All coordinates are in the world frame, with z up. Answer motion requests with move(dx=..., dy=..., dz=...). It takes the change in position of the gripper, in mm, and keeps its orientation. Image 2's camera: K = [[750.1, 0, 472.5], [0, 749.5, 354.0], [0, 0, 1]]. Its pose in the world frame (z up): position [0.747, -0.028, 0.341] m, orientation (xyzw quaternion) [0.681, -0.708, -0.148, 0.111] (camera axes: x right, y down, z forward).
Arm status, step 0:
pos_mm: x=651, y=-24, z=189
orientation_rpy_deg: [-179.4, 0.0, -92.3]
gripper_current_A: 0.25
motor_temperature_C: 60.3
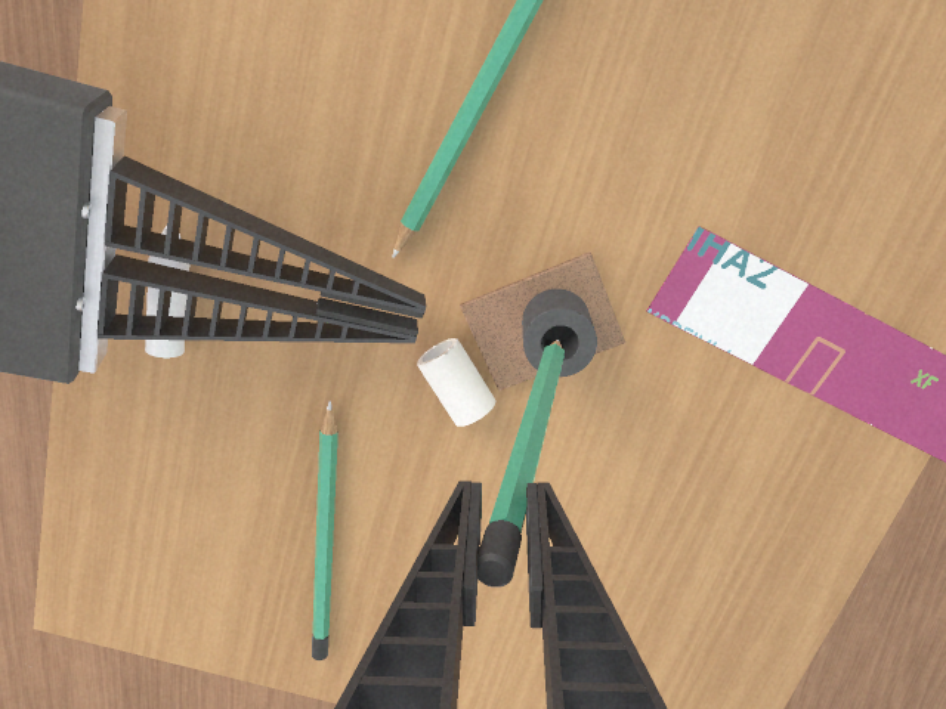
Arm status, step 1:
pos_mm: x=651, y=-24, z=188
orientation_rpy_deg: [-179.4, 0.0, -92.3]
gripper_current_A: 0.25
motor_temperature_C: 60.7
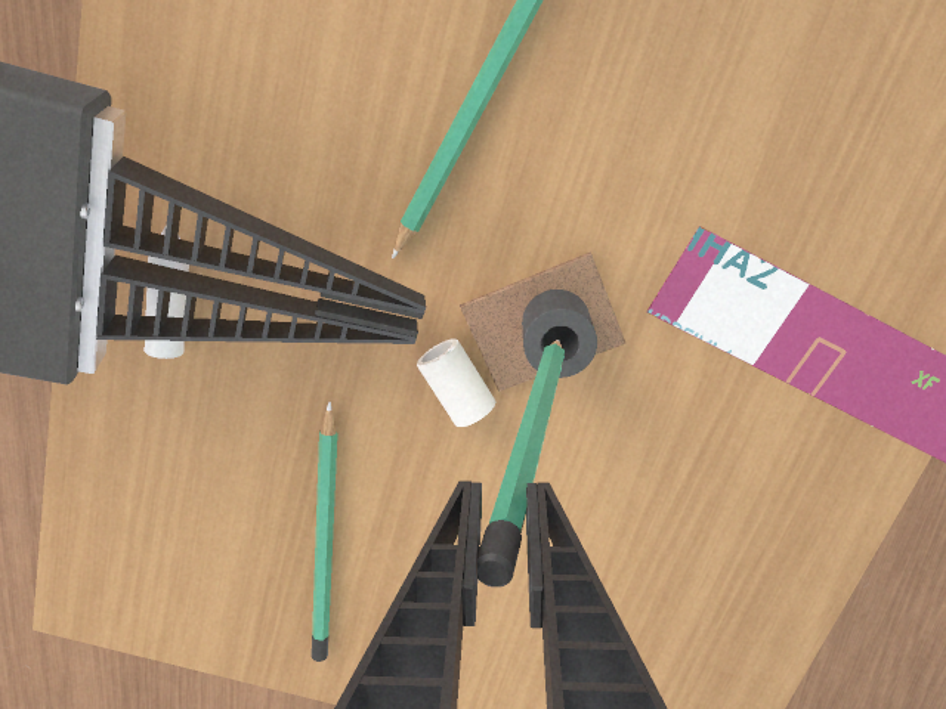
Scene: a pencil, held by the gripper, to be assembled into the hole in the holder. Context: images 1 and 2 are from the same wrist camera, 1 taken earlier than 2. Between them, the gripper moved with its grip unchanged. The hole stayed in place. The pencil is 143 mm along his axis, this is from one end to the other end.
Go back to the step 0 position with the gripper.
move(dx=0, dy=0, dz=1)

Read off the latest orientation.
[-179.4, 0.0, -92.3]
